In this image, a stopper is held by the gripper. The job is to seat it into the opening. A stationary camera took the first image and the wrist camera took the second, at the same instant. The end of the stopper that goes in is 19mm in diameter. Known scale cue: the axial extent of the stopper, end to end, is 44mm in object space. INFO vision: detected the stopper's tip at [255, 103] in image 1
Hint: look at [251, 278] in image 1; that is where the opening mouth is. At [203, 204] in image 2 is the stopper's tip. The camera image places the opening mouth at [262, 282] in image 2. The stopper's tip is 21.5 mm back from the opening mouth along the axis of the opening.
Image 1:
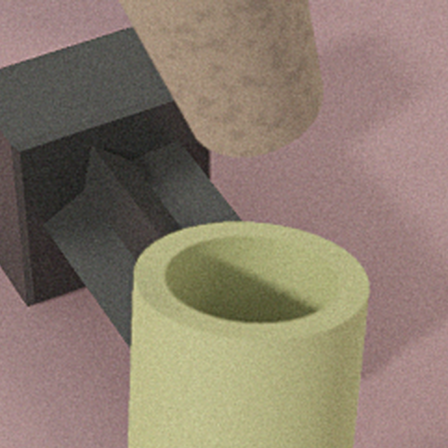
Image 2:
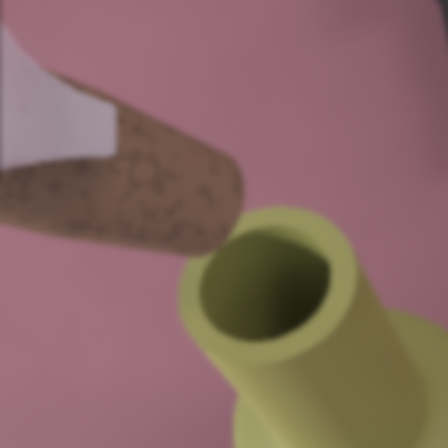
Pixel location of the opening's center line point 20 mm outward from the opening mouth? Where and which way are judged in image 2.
[213, 210]
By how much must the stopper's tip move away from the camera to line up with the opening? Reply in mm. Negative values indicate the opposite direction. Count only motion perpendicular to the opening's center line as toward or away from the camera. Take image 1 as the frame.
+0.2
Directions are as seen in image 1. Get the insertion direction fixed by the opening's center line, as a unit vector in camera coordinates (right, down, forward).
[-0.06, 0.83, 0.56]
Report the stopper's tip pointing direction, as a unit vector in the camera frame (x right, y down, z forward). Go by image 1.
[0.24, 0.54, 0.81]
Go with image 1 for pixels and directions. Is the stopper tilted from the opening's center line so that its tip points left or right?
right
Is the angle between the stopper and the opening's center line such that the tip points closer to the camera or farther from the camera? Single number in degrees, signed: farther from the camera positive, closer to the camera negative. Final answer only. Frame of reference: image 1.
+23
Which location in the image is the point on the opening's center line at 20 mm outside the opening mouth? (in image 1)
[262, 116]
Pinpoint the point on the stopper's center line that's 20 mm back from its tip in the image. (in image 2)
[83, 166]
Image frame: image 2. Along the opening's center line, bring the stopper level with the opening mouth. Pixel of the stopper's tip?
[257, 281]
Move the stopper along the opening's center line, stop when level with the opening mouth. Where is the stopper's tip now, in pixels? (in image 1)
[244, 278]
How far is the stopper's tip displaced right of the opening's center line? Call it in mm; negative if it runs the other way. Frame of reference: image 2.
-0.6
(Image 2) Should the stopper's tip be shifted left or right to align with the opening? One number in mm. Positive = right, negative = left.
+0.6
